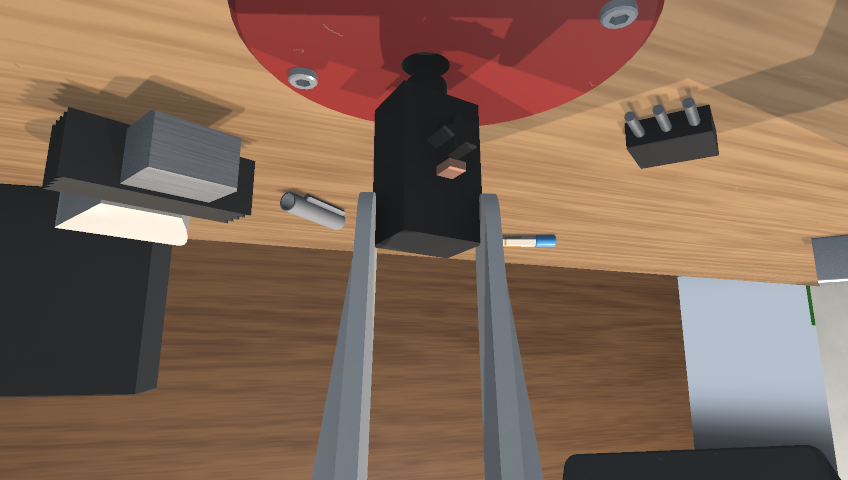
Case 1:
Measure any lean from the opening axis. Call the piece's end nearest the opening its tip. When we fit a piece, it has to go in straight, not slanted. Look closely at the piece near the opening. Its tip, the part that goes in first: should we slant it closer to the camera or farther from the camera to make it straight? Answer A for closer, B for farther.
A

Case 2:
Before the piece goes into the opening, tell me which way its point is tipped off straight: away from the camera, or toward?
Away

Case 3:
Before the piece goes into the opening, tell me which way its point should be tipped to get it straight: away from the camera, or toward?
Toward

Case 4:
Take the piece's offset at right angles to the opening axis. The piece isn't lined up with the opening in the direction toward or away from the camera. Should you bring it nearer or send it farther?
Nearer

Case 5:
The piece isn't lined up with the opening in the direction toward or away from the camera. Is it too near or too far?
Too far

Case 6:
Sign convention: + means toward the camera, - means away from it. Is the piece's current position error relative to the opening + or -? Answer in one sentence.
The error is -.
